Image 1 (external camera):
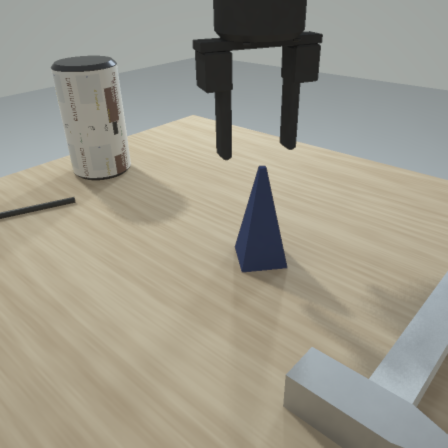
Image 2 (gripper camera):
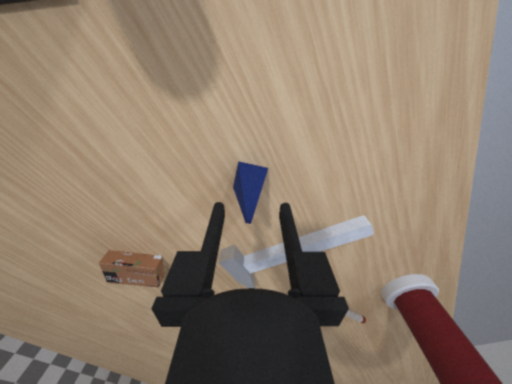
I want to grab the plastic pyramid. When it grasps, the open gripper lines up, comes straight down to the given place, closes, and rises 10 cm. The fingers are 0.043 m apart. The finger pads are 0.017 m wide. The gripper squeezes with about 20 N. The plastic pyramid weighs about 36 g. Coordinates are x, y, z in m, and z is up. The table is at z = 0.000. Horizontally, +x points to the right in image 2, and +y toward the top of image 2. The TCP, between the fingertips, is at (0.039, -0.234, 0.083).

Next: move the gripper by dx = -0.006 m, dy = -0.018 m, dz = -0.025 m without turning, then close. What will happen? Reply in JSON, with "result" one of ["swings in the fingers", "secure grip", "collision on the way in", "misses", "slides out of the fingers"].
{"result": "secure grip"}

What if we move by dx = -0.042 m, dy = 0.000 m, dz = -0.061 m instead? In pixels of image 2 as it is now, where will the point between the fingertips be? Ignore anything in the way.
(213, 174)

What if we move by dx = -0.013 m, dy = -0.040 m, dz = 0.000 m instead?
(238, 243)

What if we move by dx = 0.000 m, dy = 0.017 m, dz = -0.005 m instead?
(251, 187)

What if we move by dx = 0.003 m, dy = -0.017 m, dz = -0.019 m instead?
(256, 211)

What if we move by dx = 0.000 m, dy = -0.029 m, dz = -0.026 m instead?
(252, 215)

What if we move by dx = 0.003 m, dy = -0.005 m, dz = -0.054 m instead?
(255, 180)

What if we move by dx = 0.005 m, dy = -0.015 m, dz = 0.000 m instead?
(258, 223)

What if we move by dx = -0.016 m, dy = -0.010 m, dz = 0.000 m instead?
(233, 219)
